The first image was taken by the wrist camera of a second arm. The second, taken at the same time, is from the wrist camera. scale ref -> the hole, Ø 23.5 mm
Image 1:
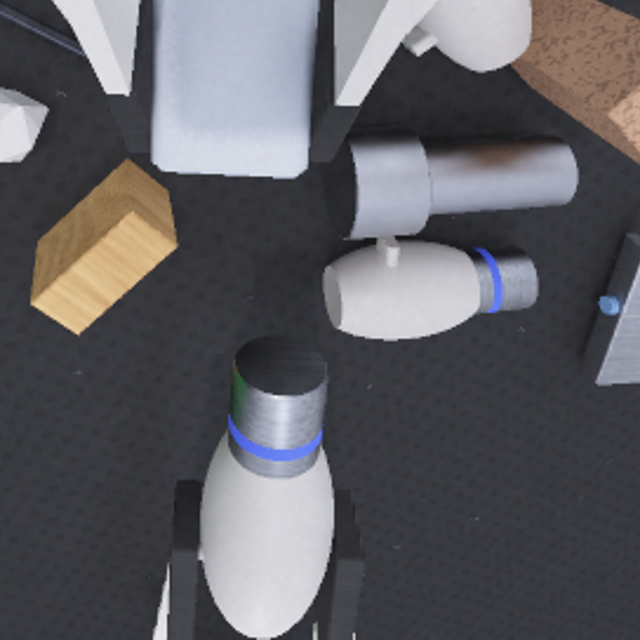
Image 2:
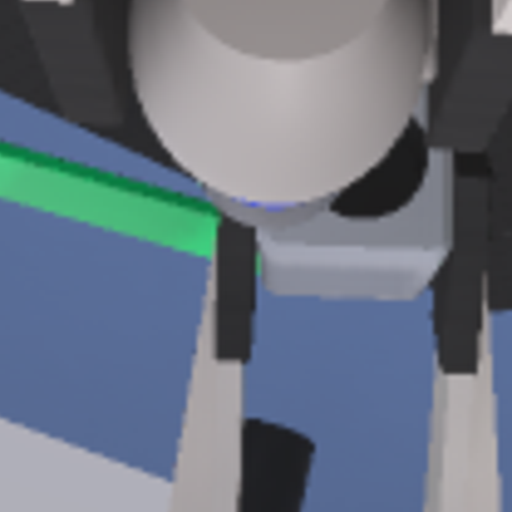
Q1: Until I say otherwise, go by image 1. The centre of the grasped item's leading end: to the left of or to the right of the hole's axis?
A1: right

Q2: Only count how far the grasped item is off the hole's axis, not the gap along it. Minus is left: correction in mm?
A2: -16 mm

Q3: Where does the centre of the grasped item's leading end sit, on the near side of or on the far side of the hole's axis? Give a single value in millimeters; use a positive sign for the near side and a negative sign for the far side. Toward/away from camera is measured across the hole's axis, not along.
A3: 11

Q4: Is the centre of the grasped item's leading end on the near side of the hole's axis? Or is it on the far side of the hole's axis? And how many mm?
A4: near side, 11 mm

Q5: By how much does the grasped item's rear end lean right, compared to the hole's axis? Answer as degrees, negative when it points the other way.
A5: -1.3

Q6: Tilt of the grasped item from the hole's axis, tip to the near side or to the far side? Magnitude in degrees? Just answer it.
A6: near side, 2.3°

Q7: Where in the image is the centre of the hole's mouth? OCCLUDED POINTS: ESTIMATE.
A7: (225, 149)

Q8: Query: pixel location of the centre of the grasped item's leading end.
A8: (280, 364)

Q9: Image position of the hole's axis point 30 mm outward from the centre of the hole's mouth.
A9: (221, 262)

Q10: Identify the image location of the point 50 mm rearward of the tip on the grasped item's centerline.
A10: (265, 527)

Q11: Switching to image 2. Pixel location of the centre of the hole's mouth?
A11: (362, 153)

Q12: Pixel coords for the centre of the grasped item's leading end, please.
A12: (271, 151)

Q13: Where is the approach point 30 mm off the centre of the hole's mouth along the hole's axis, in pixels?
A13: (371, 111)

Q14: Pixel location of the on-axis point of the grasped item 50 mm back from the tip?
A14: (279, 35)

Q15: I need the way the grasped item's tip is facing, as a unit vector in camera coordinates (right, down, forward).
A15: [0.00, 0.40, 0.92]

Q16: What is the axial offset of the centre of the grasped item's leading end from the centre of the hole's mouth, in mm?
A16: 50 mm

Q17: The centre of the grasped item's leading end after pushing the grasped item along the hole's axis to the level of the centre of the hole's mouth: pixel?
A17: (272, 214)

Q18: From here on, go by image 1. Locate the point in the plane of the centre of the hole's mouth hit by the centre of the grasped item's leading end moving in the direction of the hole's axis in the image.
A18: (293, 169)
